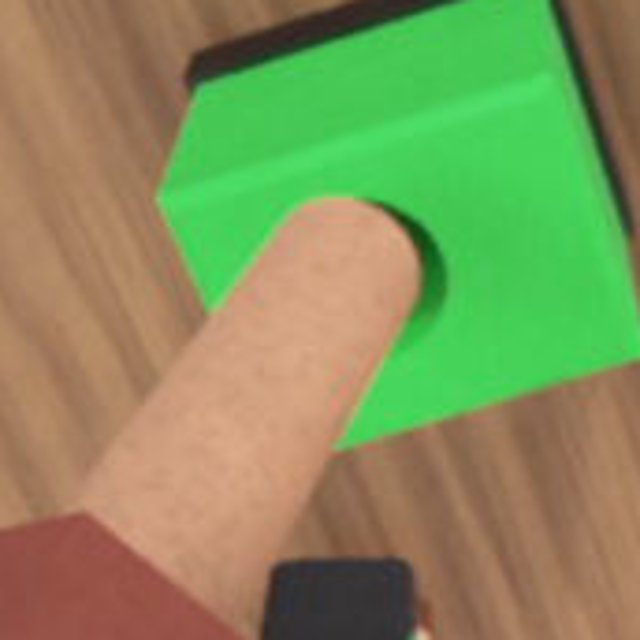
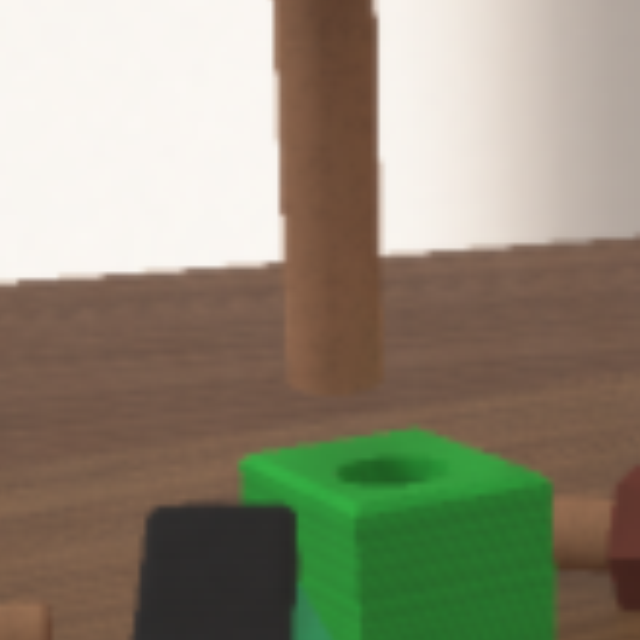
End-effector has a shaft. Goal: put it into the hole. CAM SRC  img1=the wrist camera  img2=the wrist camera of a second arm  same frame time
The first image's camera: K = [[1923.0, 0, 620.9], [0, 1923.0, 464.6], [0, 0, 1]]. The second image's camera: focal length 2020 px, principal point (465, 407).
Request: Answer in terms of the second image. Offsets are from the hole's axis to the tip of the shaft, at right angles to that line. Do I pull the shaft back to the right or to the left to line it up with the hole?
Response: right
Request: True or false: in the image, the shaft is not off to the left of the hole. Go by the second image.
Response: False
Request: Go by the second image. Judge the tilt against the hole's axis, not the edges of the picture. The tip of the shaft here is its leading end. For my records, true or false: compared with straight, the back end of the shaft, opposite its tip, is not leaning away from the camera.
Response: True
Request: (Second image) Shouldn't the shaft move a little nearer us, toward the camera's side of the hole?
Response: No
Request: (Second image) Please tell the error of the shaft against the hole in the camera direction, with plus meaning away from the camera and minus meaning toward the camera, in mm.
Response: -1.4 mm
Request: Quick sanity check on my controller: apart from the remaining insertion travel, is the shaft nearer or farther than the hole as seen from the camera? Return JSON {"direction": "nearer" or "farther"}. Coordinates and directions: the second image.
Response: {"direction": "nearer"}
